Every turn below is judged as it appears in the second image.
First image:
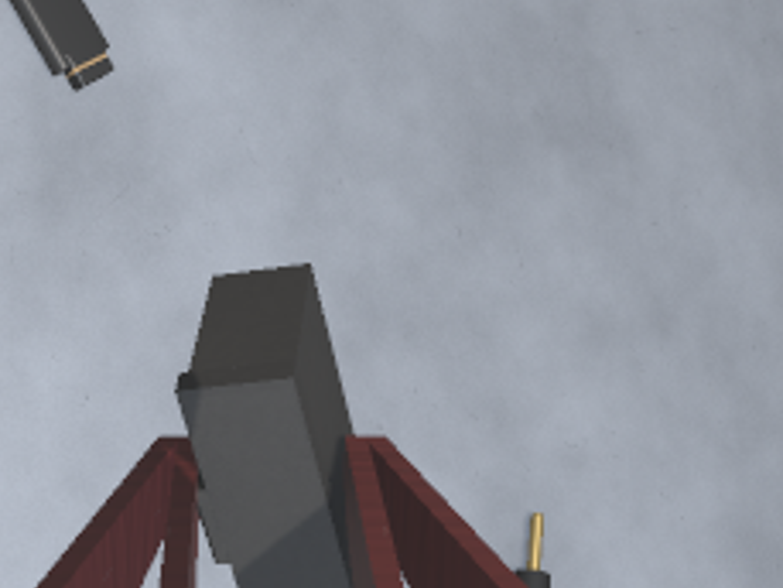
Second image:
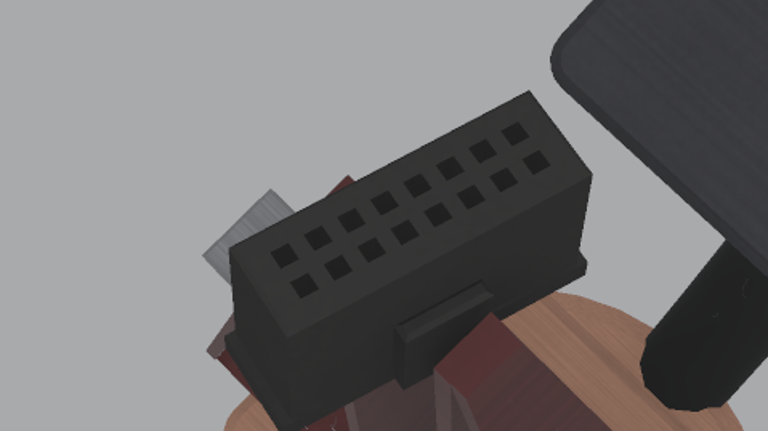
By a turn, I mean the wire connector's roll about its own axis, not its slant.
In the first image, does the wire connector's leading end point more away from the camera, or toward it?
Away

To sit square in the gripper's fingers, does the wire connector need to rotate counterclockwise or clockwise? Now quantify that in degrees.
13° counterclockwise

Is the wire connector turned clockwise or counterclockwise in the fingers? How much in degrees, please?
13° clockwise
